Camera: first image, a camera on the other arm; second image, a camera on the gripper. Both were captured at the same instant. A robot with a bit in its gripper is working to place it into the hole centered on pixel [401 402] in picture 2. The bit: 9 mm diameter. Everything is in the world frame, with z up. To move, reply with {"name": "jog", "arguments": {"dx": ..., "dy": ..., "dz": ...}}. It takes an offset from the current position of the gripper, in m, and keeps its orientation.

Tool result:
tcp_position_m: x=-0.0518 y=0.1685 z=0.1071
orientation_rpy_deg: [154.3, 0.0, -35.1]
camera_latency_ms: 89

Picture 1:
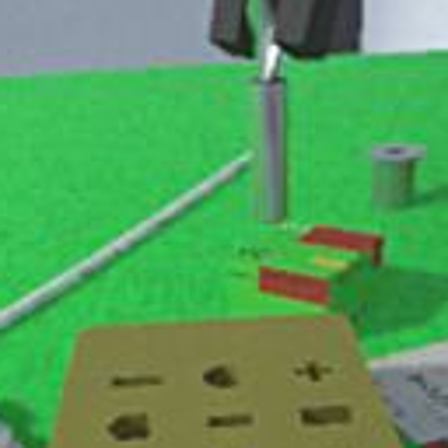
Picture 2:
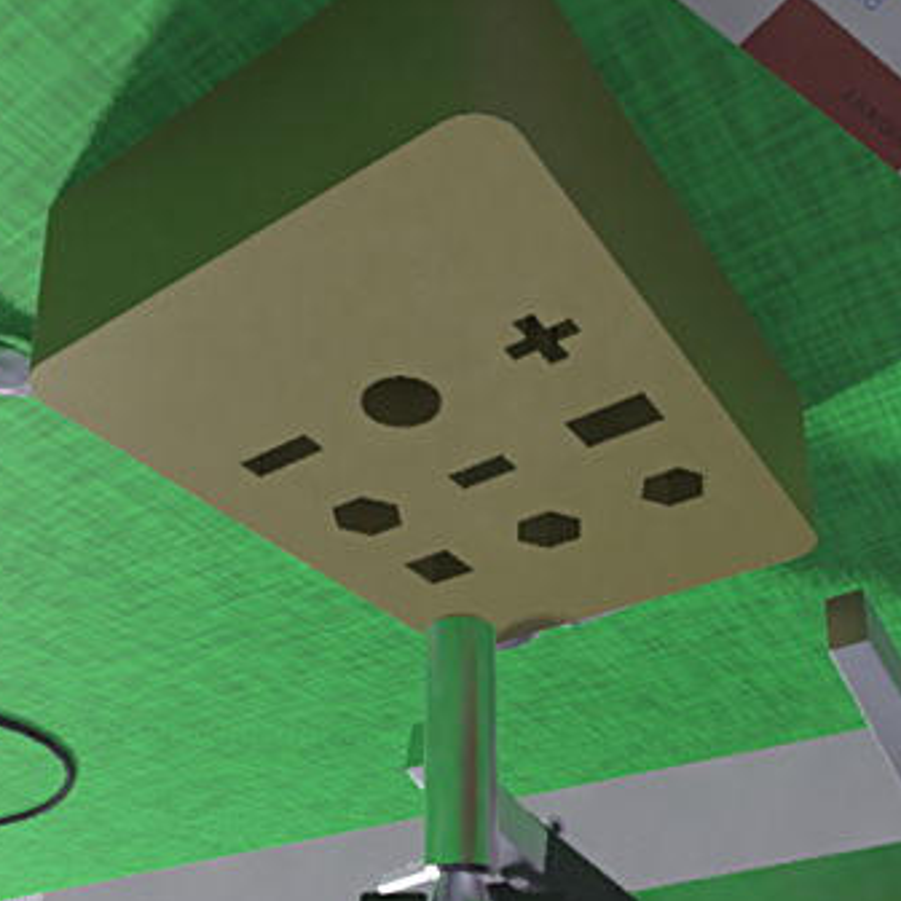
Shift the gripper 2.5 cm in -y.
{"name": "jog", "arguments": {"dx": 0.0000, "dy": -0.0250, "dz": 0.0000}}
